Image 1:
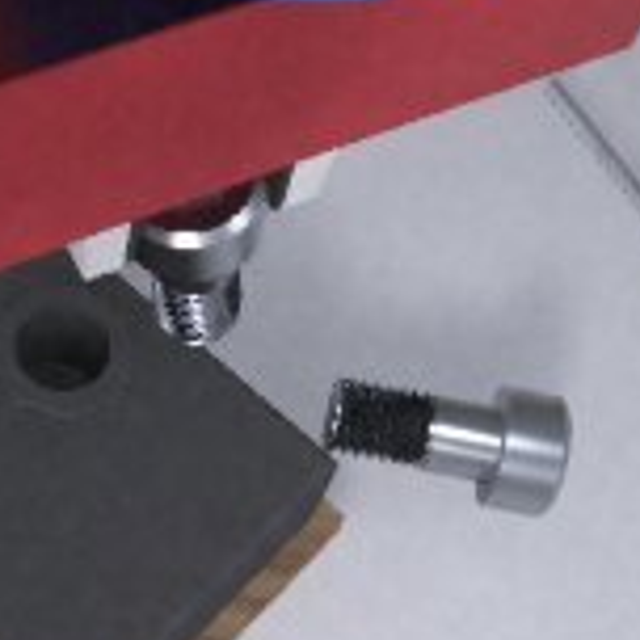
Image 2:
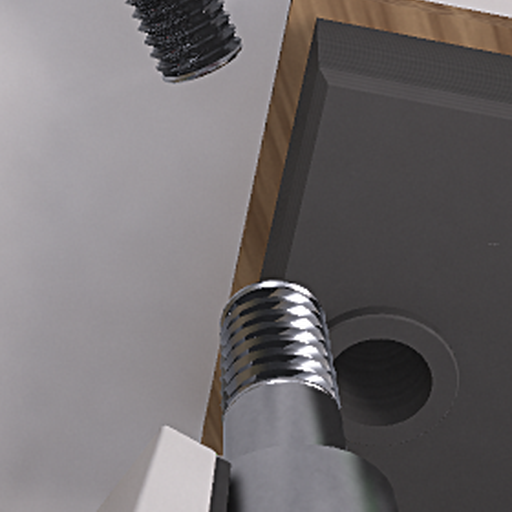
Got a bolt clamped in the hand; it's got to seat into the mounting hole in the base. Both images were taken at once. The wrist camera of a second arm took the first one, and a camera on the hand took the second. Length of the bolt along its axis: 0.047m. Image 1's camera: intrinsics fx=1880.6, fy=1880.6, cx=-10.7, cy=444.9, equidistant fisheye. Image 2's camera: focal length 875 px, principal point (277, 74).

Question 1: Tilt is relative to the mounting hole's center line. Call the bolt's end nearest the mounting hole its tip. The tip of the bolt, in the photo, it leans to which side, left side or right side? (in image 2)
left
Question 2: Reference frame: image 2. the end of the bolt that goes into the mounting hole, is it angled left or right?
left
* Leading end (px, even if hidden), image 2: (272, 318)
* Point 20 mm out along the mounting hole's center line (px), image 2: (390, 477)
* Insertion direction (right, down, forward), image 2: [0.03, -0.34, 0.94]
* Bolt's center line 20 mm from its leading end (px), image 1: (194, 255)
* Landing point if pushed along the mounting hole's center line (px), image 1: (192, 326)
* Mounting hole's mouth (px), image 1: (62, 348)
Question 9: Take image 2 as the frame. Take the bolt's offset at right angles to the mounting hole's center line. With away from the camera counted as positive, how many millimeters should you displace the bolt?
18.4 mm
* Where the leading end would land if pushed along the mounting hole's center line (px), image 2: (273, 290)
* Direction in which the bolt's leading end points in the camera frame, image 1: [0.13, 0.38, 0.91]
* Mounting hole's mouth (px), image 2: (378, 383)
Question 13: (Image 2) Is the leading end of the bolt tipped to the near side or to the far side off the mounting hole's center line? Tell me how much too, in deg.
Near side, 7.5°
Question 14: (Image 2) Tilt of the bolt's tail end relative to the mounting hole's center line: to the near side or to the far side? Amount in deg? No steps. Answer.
Far side, 7.5°
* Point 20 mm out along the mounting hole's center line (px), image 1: (69, 295)
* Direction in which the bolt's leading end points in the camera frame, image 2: [-0.07, -0.45, 0.89]
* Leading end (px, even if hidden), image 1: (197, 307)
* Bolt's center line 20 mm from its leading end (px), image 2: (282, 425)
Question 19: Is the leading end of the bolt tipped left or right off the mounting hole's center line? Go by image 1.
Right
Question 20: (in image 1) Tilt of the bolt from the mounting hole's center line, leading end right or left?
Right
